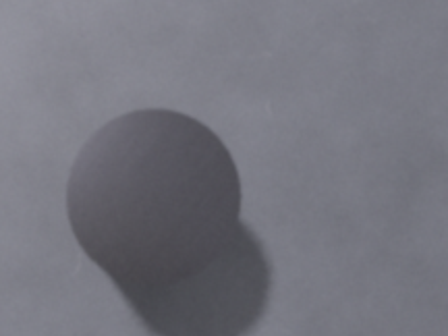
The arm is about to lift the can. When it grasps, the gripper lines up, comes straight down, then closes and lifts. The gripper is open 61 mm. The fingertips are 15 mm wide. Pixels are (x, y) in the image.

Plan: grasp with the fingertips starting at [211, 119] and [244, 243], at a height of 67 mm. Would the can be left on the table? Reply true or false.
true
